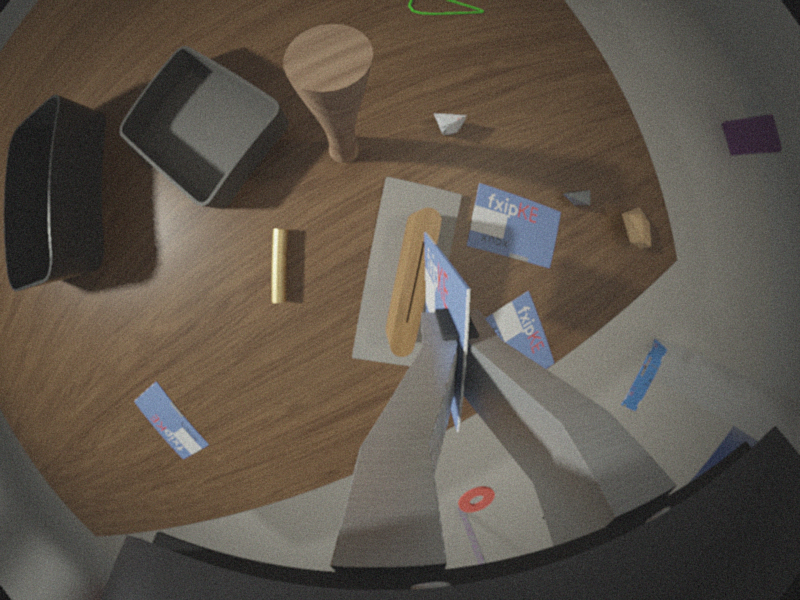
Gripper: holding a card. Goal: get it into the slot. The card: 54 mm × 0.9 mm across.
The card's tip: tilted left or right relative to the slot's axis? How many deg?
right, 4 degrees

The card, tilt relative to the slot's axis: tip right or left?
right

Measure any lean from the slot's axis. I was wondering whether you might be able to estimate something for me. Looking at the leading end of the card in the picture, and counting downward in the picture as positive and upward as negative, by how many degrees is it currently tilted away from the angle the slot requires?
-11°

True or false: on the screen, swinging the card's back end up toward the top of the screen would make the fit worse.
False

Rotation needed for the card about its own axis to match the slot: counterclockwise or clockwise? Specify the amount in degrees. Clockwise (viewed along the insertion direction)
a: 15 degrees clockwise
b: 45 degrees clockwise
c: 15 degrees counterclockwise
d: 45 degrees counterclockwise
a

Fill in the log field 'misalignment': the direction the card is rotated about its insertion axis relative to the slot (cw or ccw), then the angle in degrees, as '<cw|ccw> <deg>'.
ccw 15

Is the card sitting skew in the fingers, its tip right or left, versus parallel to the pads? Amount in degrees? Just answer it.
left, 1 degree

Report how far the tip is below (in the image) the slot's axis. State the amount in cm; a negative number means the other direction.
-0.6

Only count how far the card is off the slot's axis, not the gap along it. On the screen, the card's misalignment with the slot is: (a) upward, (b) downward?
(a) upward

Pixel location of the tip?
(426,279)

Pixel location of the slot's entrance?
(415,282)

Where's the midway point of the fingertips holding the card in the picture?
(449,336)

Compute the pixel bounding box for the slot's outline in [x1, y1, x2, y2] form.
[405, 242, 425, 322]

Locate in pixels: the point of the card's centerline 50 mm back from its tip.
(443,320)

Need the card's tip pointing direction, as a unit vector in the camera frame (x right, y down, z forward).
[-0.04, -0.39, 0.92]

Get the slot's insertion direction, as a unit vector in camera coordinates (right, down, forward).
[-0.11, -0.20, 0.97]

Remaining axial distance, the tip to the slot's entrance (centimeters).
Hard to tell when looking along the axis: about 2.4 to 4.5 cm. A side view would help.

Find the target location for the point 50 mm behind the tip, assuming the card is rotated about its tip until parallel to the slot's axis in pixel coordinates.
(452,297)

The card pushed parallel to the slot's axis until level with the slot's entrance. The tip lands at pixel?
(417,273)
